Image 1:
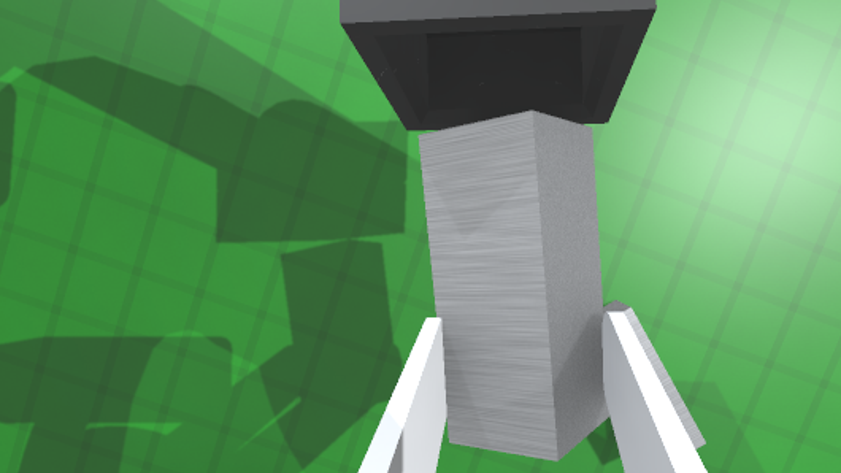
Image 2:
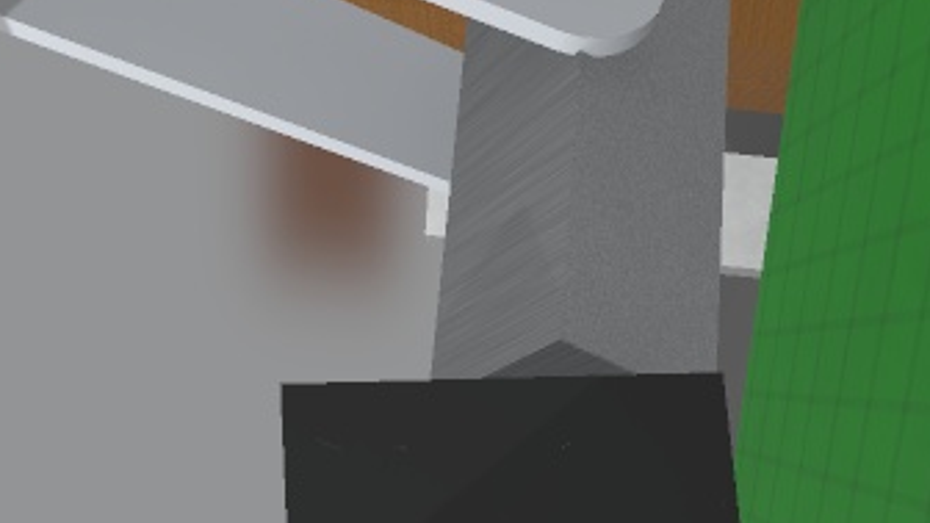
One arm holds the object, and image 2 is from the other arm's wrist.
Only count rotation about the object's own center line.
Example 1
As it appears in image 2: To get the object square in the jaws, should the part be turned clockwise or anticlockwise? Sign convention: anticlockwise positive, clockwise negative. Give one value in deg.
30.5
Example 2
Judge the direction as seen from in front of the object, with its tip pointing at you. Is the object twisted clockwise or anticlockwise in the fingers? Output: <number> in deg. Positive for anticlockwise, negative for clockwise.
-30.5
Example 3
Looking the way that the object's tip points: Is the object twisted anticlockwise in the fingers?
Yes
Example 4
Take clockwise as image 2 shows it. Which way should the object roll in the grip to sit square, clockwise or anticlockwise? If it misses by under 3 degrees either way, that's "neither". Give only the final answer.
Anticlockwise
